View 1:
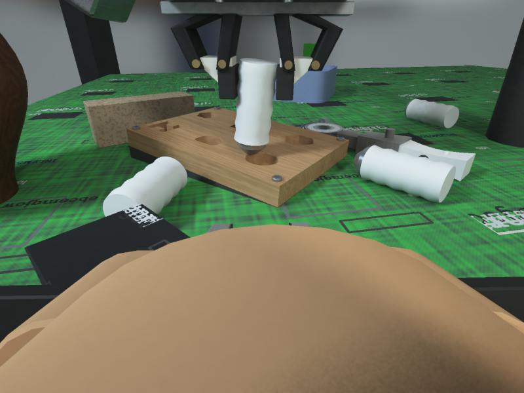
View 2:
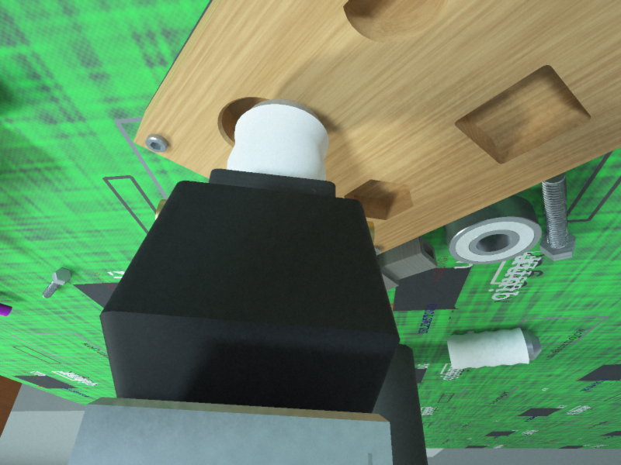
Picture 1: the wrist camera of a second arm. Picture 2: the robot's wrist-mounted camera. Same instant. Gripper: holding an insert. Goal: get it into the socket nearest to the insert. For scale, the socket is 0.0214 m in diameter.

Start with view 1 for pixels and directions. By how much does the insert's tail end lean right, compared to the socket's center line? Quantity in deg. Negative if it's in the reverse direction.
3
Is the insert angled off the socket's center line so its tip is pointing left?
Yes
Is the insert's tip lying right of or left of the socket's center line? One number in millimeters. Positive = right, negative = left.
-8
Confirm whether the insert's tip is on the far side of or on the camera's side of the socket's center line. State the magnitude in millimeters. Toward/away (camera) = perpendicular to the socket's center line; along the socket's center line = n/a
Far side, 8 mm
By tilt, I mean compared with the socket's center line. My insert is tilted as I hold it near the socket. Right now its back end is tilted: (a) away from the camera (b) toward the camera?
b
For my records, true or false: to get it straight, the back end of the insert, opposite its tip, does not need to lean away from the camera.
False
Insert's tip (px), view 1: [250, 152]
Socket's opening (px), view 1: [262, 158]
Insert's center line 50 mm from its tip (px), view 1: [257, 75]
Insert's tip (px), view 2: [286, 112]
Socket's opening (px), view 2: [258, 129]
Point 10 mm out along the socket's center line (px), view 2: [254, 156]
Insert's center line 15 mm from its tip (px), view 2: [279, 156]
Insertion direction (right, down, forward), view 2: [0.06, -0.85, 0.52]
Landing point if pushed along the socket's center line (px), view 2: [286, 109]
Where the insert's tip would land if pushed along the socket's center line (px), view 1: [250, 153]
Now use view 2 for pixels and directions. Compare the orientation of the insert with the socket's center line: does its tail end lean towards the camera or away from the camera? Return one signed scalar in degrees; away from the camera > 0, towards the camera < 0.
3
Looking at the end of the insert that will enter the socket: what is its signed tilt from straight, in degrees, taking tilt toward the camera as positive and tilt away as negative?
3°
